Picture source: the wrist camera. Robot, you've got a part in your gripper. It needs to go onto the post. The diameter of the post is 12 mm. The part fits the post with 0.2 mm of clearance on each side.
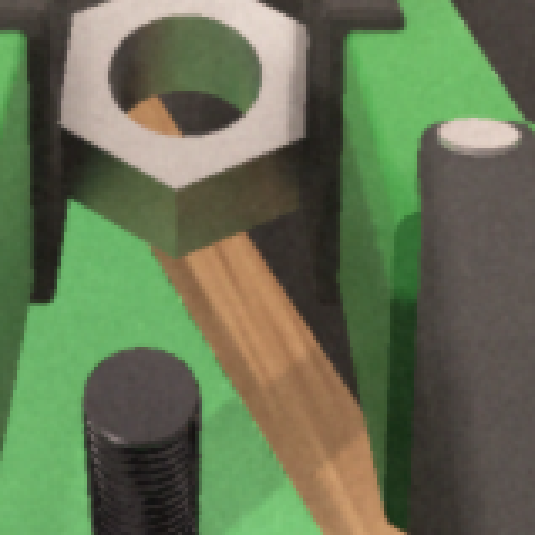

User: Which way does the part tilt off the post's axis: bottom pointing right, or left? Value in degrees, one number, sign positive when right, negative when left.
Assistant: 0

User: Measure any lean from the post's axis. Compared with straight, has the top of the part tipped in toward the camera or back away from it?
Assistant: It has tipped 5 degrees in toward the camera.

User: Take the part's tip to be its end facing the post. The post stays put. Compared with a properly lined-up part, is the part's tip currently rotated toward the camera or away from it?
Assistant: The tip is rotated 5° away from the camera.

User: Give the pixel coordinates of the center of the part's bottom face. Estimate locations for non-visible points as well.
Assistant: x=185, y=149

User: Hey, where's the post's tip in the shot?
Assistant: x=141, y=393

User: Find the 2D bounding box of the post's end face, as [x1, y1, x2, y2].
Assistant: [83, 345, 199, 444]

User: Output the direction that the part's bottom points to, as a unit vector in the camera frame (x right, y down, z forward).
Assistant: [0.00, 0.65, 0.76]

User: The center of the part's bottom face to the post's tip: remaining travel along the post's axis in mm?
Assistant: 37 mm

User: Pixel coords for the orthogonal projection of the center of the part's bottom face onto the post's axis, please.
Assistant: x=134, y=146

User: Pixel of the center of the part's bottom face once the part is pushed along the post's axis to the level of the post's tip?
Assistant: x=185, y=396

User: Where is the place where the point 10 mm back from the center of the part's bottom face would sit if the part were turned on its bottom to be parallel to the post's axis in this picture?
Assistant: x=185, y=66
